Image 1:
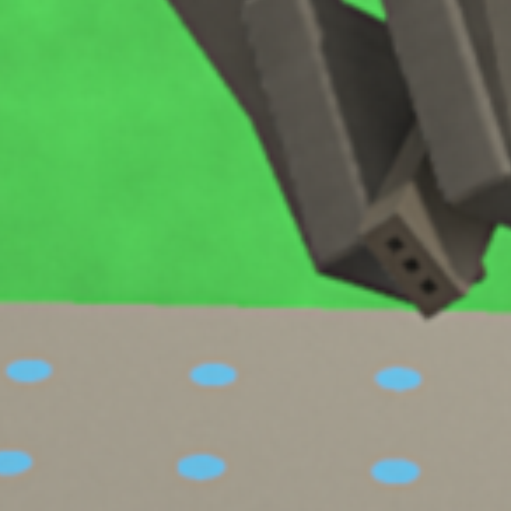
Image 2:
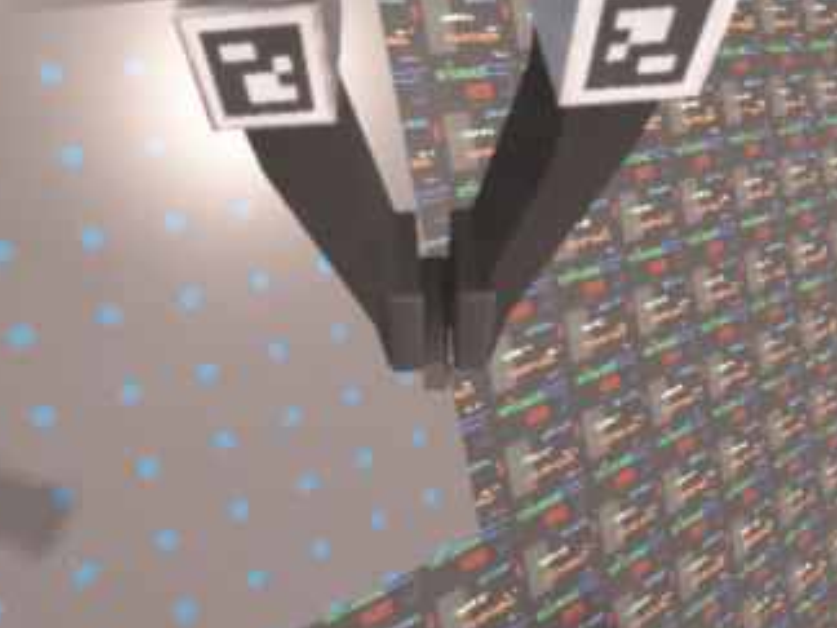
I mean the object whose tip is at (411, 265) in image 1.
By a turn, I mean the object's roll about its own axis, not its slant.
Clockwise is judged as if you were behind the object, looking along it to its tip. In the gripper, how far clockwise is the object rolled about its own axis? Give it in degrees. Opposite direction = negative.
8
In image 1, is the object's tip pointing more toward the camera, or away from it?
toward
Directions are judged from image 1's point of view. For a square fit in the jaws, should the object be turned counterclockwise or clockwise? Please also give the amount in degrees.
clockwise, 8 degrees
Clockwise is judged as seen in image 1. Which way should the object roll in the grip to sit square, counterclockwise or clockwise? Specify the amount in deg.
clockwise, 8 degrees
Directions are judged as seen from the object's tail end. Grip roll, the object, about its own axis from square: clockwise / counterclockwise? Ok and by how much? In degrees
clockwise, 8 degrees
